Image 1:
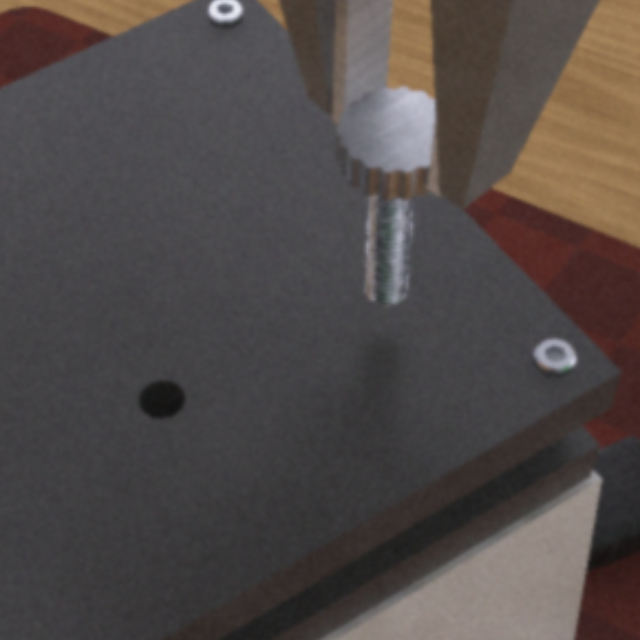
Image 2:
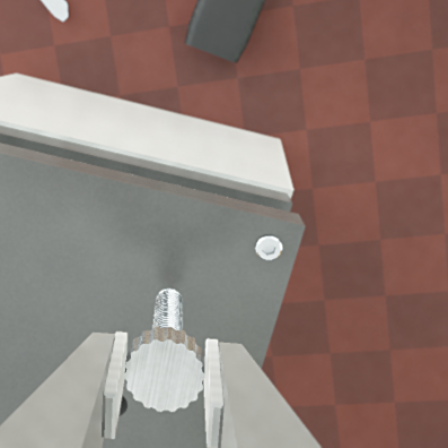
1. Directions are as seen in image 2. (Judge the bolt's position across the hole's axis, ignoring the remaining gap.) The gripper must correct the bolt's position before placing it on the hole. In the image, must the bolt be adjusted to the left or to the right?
To the left
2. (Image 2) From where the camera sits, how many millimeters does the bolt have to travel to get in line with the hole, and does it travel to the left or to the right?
8 mm, to the left
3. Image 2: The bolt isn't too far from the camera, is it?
No, it isn't.
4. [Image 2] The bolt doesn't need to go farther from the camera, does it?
Yes, it does.
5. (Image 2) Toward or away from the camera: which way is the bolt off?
Toward the camera
